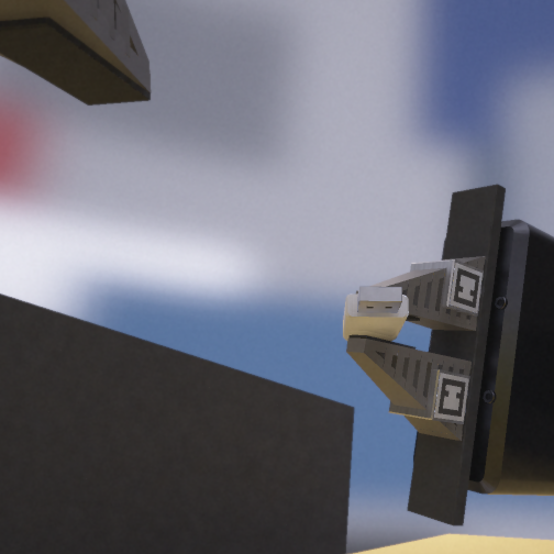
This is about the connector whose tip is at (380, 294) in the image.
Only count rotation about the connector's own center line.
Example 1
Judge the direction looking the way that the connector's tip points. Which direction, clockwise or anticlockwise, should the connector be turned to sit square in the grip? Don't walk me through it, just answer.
Anticlockwise
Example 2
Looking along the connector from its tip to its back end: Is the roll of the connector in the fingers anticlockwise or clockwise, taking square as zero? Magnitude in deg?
9° anticlockwise
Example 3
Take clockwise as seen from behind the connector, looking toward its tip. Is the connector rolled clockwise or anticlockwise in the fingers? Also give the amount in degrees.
9° clockwise
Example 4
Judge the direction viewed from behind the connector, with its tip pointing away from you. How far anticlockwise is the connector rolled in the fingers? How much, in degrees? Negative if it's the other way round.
-9
